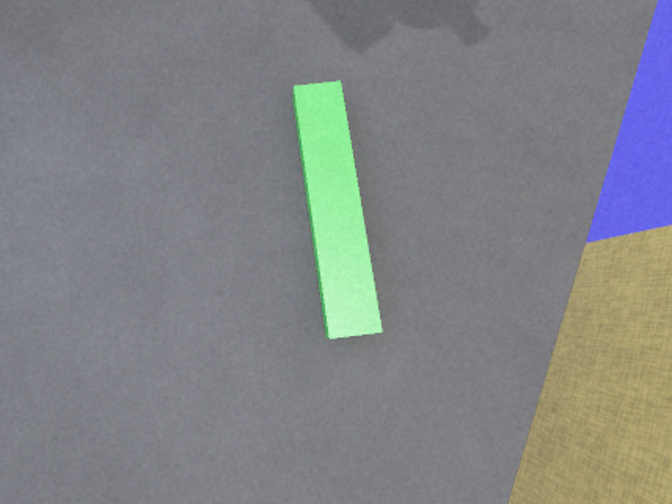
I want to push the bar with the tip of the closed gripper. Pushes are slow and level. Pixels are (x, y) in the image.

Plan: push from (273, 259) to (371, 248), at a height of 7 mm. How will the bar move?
It slides, and turns counterclockwise by about 25° (seen from above).
